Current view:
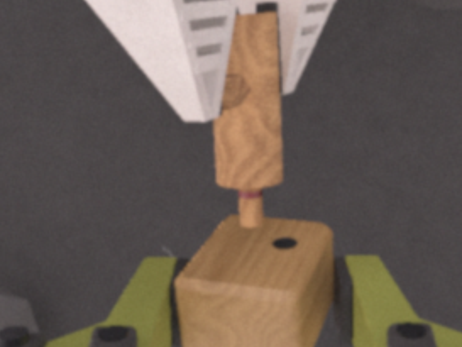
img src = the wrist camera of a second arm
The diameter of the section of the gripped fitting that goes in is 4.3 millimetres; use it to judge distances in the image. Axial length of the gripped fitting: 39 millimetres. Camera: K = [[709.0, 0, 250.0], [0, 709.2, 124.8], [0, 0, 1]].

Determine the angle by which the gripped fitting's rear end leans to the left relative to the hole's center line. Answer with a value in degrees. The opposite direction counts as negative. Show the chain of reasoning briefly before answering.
Tip at (251, 224)
30 mm back along its center line: (244, 63)
If it were straight, that would be at (240, 68)
The difference has a component of 4.3 px to the right
At about 5.64 px/mm, that's 4.3 / 5.64 = 0.8 mm
Its rear end leans asin(0.8 / 30) = 2° that way, so its tip points to the left
=> -2
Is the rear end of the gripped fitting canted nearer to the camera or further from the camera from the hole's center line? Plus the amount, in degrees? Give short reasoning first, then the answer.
If it were straight, the gripped fitting would be seen about 63° from end-on
It's seen about 73° from end-on
Its rear end leans 73 - 63 = 10° further from the camera, so its tip points nearer to the camera
=> 10 degrees further
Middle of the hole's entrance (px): (284, 243)
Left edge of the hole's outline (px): (272, 244)
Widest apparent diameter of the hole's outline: 25 px
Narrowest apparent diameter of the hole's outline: 12 px
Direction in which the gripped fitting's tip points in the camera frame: [0.04, 0.99, 0.15]
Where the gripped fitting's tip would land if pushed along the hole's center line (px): (253, 249)
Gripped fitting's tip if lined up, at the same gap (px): (283, 218)
